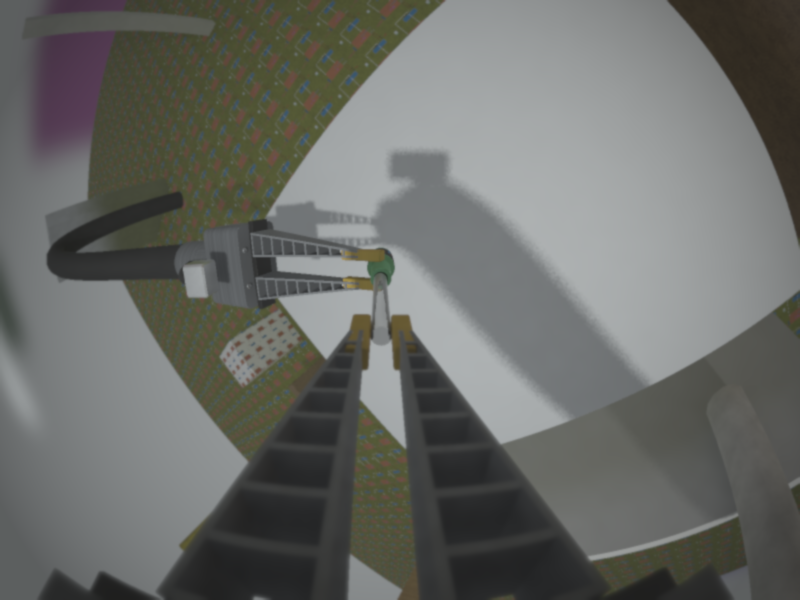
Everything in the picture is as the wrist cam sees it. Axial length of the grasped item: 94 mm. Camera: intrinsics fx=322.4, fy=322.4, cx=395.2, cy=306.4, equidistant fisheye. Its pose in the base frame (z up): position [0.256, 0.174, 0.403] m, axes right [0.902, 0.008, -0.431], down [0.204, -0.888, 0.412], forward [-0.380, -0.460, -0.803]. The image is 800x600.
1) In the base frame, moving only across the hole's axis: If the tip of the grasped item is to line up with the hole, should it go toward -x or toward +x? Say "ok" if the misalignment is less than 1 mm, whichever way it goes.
ok

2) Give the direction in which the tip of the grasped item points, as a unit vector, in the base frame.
[-0.47, -0.14, -0.87]

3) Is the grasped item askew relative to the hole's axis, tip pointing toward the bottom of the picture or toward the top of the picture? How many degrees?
0°

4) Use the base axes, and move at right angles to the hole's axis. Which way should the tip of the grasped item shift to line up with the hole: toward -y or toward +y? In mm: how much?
+y, 0.1 mm

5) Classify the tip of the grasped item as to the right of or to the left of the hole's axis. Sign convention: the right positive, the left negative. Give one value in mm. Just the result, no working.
-0.5

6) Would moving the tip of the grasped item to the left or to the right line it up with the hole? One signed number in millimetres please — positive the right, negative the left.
0.5

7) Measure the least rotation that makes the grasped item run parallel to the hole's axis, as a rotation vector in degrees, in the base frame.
[0, 0, 0]

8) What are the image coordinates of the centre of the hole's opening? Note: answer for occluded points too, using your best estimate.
(380, 278)

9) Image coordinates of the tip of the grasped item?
(380, 279)

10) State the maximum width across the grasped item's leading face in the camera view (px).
13 px

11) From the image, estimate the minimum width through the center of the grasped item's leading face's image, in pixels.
12 px

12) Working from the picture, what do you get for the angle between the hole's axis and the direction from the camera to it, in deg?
14°

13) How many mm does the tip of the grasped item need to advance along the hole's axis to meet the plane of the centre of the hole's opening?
Can't tell exactly when looking along the axis: roughly 0 to 10 mm. A look from the side would help.

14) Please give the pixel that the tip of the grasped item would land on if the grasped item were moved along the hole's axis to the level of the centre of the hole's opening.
(380, 278)

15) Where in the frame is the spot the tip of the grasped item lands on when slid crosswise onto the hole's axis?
(380, 279)
